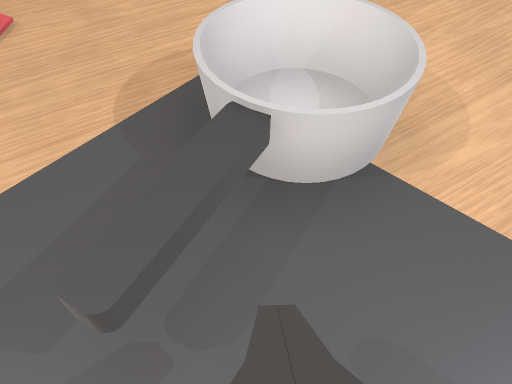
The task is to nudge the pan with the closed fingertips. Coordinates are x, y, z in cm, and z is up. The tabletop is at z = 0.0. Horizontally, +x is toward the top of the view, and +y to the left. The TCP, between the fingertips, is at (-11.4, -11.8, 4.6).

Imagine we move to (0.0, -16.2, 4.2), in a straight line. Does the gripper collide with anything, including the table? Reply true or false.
true
